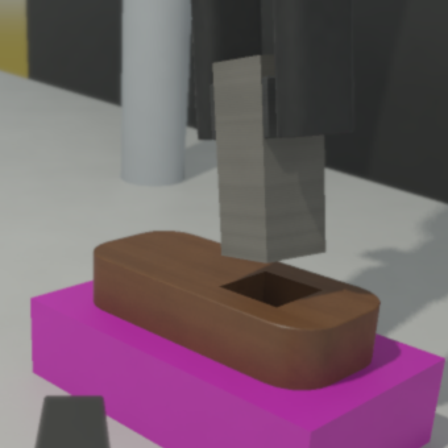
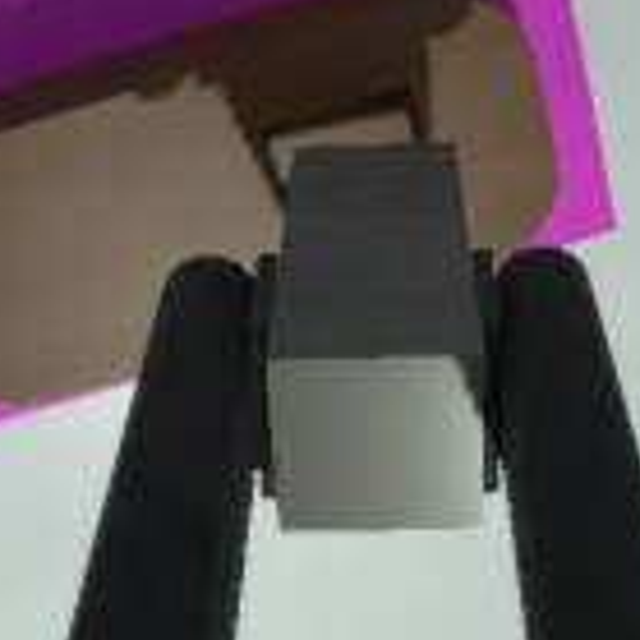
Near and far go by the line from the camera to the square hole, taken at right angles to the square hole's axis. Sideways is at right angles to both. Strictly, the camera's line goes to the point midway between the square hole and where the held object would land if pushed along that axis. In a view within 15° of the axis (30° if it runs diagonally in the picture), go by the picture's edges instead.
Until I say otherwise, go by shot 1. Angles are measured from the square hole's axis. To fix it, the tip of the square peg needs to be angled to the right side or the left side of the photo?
It needs to be angled to the left side.
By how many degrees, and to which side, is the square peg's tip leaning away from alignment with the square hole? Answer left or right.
7 degrees, right
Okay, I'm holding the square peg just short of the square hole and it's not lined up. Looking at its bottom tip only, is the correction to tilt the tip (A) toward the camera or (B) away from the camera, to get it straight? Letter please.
B
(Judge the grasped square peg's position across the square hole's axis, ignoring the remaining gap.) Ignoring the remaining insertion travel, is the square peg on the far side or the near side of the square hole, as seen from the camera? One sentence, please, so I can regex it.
It is on the near side.
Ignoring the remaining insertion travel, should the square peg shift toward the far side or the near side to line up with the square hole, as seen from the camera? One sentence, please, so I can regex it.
It should shift toward the far side.
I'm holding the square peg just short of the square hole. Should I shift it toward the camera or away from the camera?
I should shift it away from the camera.
